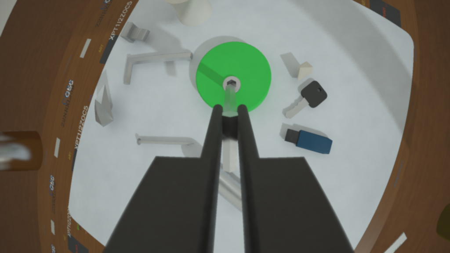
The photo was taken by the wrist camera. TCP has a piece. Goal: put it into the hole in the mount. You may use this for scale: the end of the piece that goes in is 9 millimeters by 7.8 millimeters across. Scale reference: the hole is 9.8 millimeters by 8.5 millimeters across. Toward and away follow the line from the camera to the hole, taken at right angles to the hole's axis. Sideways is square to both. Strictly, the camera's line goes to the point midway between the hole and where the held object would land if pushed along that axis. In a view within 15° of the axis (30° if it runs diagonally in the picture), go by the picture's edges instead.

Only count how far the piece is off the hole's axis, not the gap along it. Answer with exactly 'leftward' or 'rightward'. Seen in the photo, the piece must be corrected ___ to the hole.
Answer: rightward
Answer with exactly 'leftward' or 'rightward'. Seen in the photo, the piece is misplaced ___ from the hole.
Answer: leftward
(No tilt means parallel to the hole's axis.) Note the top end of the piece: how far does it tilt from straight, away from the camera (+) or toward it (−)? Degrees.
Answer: -27°
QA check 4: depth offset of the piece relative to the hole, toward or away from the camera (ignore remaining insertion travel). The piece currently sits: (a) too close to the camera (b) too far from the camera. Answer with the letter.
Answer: a
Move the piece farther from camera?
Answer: Yes
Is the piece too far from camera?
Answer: No
